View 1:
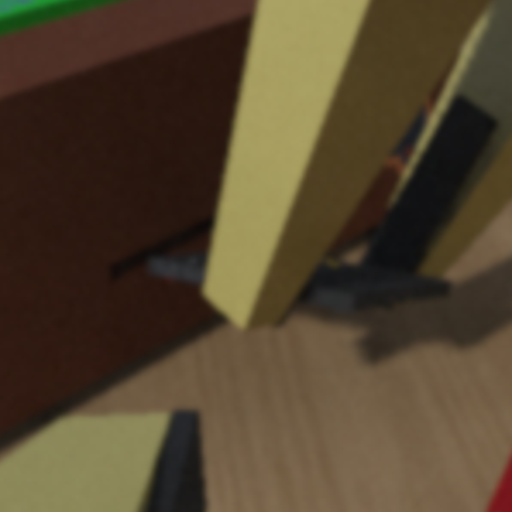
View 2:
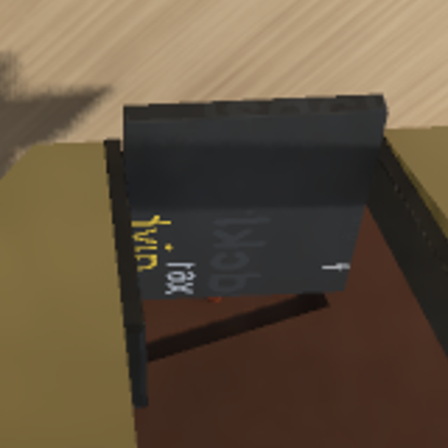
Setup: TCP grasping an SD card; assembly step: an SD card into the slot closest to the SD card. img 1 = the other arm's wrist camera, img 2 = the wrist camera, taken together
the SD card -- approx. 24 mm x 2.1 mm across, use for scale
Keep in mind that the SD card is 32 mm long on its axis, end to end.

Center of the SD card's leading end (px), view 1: x=205, y=259
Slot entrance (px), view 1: x=168, y=246
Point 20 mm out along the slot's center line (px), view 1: x=286, y=266
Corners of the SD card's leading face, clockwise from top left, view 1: x=148, y=257, x=257, y=246, x=256, y=261, x=147, y=273
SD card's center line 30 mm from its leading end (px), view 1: x=391, y=293
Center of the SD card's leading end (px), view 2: x=232, y=288
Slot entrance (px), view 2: x=227, y=326
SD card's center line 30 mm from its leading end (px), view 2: x=253, y=120
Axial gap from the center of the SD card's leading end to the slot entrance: 7 mm
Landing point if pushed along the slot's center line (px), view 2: x=228, y=319
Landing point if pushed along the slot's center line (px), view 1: x=166, y=252
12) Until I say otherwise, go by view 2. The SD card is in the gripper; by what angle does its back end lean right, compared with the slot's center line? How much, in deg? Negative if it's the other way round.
0
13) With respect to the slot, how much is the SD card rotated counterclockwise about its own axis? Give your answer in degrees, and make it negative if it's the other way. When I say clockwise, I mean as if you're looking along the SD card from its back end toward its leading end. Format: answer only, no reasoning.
-15
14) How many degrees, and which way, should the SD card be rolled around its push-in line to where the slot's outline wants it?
15° counterclockwise.
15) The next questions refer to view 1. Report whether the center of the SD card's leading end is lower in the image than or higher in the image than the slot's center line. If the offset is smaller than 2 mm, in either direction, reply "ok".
ok
